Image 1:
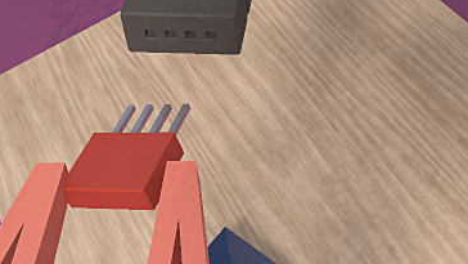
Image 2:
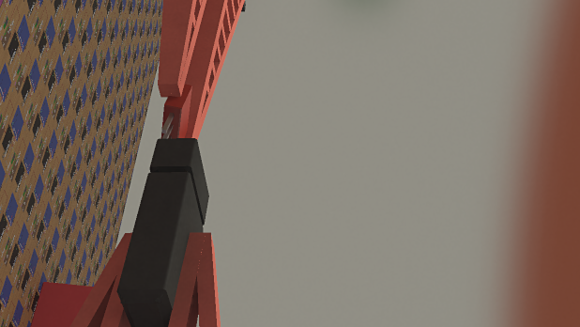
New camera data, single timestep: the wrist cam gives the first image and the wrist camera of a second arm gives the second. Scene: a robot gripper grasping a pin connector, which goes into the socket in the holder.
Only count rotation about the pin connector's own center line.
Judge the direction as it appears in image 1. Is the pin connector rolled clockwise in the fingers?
No
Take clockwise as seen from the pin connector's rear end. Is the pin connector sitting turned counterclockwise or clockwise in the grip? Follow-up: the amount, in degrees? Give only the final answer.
12.9° counterclockwise
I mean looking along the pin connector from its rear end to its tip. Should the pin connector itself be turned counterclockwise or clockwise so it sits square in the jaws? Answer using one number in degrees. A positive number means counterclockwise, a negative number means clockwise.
-12.9
